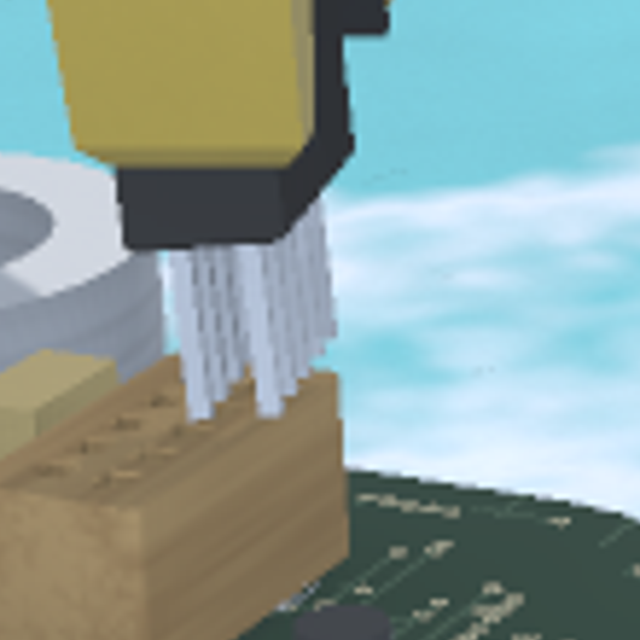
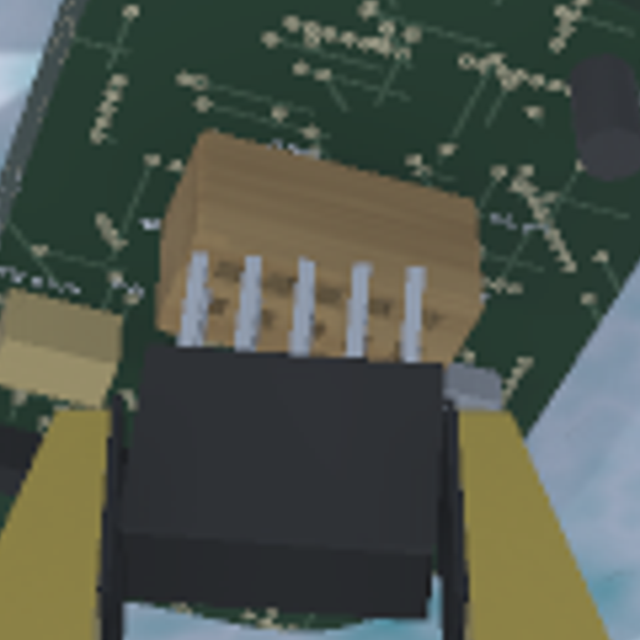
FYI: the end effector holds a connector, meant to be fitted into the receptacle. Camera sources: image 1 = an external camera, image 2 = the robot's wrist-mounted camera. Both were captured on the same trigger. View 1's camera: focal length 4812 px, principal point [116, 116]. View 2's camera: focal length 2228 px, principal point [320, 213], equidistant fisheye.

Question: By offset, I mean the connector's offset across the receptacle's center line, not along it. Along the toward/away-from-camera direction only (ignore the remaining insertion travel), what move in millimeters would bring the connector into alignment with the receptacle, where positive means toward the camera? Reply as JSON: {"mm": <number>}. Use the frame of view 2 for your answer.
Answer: {"mm": -5.5}

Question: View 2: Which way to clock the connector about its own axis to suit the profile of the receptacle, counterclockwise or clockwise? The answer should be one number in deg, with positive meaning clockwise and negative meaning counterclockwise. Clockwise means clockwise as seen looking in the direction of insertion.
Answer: 19
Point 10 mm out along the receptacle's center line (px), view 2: [320, 426]
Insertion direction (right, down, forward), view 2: [-0.01, -0.69, 0.73]
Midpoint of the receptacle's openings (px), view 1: [157, 426]
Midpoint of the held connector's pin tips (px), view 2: [307, 282]
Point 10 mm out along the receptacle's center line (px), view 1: [144, 238]
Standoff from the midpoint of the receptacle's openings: 2.4 mm

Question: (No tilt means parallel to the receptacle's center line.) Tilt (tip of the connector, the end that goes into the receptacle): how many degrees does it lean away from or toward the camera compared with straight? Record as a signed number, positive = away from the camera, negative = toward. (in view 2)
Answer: -4°
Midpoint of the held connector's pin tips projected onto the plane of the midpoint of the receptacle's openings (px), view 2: [307, 257]
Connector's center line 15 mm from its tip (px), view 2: [287, 468]
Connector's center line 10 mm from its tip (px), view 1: [241, 183]
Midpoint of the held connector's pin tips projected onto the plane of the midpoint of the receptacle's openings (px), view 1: [268, 421]
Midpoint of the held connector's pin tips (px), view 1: [265, 376]
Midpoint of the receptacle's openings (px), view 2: [319, 315]
